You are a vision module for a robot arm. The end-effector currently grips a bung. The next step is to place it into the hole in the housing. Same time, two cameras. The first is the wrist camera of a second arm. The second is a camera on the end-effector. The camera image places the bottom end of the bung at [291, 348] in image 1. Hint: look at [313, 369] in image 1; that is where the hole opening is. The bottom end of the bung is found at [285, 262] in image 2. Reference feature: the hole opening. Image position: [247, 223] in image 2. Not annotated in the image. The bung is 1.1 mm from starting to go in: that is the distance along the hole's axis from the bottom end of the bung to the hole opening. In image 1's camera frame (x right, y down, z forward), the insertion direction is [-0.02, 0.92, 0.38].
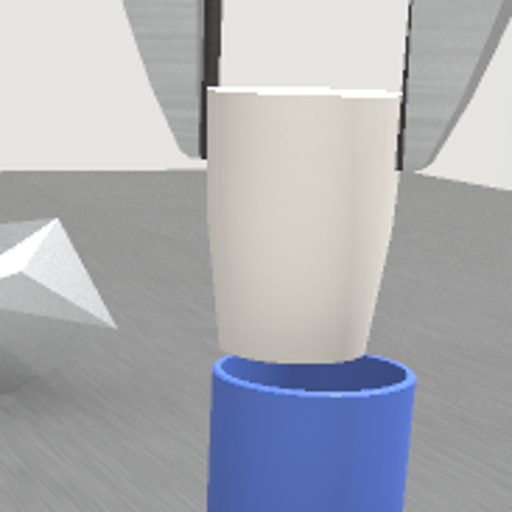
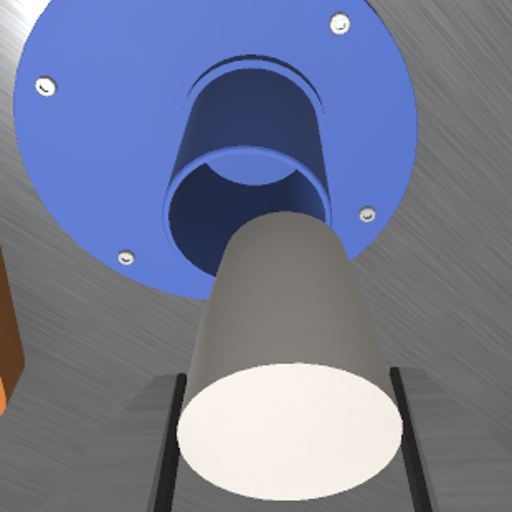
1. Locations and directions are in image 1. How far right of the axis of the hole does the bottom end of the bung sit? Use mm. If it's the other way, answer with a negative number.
-3.9

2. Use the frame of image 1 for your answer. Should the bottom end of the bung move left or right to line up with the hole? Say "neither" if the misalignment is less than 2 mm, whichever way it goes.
Right

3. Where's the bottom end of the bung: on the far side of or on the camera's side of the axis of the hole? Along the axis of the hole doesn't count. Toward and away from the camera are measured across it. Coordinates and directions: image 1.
Far side

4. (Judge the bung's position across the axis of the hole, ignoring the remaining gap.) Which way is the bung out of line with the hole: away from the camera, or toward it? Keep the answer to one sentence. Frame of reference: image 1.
It is out of line away from the camera.

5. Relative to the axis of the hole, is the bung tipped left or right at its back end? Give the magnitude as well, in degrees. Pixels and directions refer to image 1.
0 deg
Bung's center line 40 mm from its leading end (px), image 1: [306, 104]
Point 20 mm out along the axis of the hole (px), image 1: [321, 247]
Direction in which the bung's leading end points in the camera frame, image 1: [-0.02, 0.92, 0.38]
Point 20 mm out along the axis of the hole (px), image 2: [243, 289]
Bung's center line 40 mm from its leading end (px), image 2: [289, 427]
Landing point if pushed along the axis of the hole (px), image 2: [284, 259]
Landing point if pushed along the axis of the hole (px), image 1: [291, 354]
